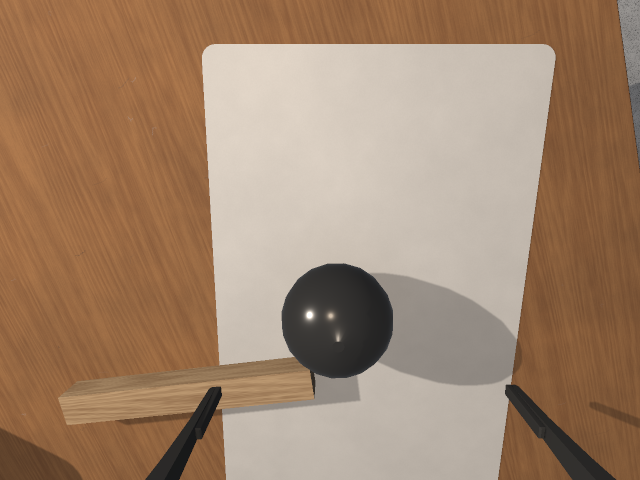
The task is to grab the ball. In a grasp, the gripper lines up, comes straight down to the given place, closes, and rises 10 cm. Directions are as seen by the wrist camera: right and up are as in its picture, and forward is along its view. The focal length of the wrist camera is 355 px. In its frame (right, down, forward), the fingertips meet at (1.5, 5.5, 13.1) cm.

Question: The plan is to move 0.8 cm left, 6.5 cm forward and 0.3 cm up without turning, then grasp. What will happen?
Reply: It slips out of the fingers as they lift.

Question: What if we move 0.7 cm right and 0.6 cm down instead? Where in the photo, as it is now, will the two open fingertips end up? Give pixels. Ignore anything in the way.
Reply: (239, 405) and (522, 404)

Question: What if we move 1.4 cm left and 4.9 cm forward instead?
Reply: (220, 350) and (425, 347)
